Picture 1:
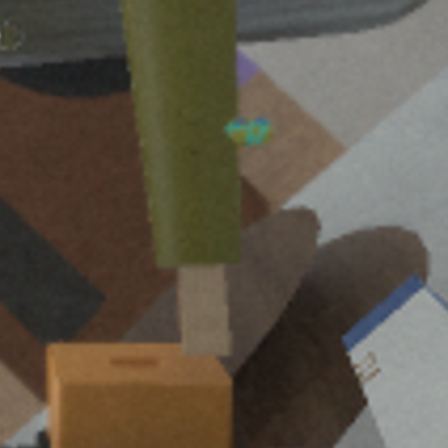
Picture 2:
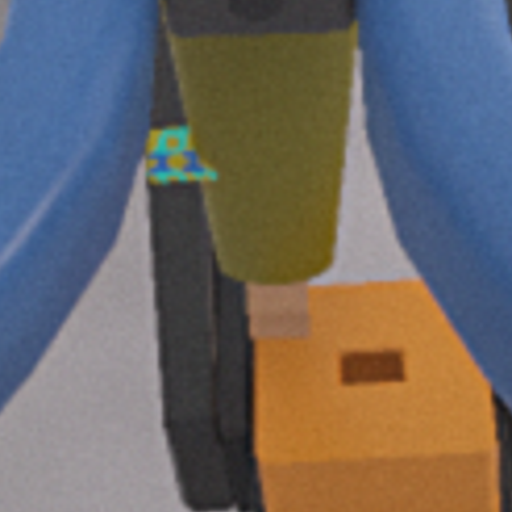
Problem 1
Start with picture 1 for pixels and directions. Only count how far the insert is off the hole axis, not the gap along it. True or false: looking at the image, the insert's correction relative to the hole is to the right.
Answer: False
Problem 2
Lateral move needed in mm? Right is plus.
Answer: -7.3 mm
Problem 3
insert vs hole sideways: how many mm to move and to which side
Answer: 7.3 mm, left
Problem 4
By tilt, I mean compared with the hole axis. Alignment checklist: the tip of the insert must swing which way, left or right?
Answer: left
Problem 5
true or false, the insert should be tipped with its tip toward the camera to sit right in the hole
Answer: false
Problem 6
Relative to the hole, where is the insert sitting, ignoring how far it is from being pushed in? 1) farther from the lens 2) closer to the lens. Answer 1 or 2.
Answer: 2
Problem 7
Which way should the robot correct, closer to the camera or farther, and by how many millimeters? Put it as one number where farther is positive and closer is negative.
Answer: +2.0 mm
